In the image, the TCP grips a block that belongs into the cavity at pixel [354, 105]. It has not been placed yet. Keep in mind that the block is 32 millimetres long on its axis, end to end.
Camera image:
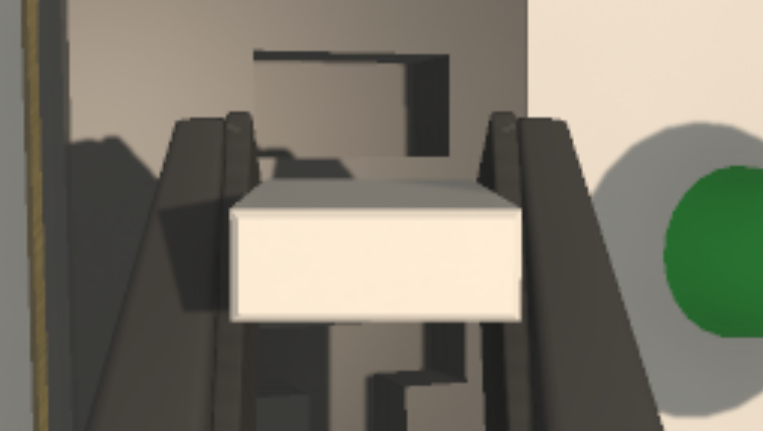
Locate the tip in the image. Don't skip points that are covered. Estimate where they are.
(368, 219)
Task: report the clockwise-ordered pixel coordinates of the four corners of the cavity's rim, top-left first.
(253, 50), (448, 54), (449, 156), (255, 158)
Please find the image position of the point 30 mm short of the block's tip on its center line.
(375, 263)
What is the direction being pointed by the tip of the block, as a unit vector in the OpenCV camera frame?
[0.00, -0.12, 0.99]
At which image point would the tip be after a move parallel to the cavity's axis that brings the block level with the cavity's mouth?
(288, 213)
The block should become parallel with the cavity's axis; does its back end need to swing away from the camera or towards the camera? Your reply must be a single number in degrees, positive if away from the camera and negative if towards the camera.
20
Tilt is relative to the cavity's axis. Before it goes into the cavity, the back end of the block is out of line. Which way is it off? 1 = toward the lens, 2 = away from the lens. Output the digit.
1
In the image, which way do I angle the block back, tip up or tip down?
Tip down
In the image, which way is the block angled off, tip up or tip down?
Tip up
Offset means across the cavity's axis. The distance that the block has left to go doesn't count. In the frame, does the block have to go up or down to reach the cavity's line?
It has to go up in the frame.
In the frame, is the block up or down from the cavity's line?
It's down from the line in the frame.
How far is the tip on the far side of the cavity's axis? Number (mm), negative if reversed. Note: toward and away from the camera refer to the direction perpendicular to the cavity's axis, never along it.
-8.2
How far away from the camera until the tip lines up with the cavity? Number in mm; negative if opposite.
8.2
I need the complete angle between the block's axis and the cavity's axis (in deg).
20 degrees
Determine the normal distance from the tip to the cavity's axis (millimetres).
13.8 mm
